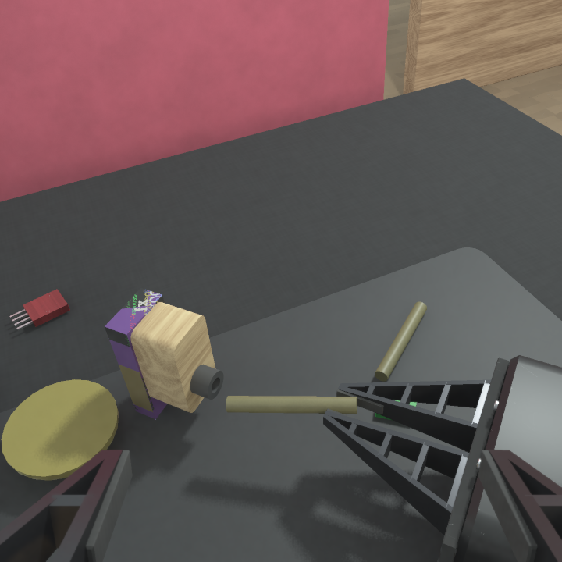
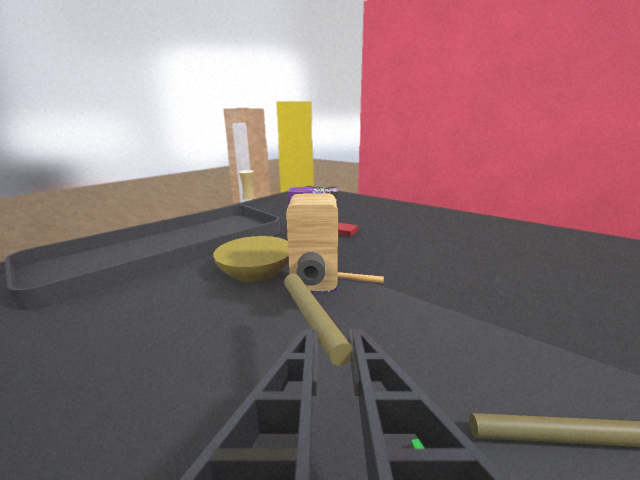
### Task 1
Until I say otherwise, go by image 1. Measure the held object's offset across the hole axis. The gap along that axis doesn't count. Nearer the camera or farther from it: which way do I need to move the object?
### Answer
Farther from it.
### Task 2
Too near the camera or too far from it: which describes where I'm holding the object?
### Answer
Too near the camera.
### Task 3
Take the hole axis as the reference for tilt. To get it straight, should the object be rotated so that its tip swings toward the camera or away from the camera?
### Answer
Away from the camera
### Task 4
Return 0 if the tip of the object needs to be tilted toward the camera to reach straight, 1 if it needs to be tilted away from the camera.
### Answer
1
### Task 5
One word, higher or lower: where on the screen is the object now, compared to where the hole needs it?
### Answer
lower
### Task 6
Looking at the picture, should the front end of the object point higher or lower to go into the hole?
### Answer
higher
